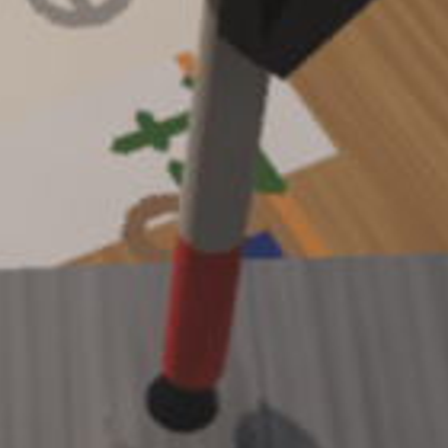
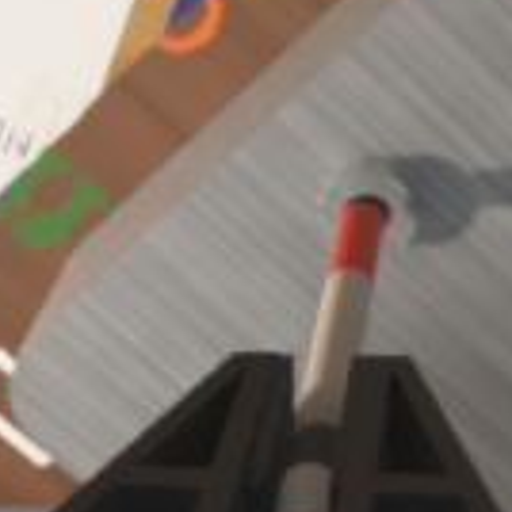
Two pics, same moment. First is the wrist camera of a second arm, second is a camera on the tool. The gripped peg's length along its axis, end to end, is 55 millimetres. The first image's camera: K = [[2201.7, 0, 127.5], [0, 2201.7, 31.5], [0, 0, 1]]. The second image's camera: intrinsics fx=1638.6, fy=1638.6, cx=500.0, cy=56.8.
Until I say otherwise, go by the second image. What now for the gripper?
Swing the gripped peg's back end 2° further from the camera, pivoting on its tip. Shift the gripped peg 1.1 mm further from the camera. Then push it straight in.
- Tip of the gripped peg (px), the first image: (193, 362)
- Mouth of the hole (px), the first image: (183, 400)
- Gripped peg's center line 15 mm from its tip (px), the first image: (211, 228)
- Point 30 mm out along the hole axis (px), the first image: (206, 129)
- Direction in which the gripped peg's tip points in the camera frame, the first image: [-0.05, 0.67, 0.74]
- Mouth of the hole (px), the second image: (367, 216)
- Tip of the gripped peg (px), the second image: (362, 221)
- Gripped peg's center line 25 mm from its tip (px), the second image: (339, 339)
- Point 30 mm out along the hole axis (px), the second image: (338, 370)
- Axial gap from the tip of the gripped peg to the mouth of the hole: 3.3 mm
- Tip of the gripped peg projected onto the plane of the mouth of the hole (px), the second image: (365, 206)
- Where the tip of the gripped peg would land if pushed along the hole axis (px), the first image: (191, 388)
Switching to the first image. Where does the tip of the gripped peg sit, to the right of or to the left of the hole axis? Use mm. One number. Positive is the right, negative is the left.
0.5
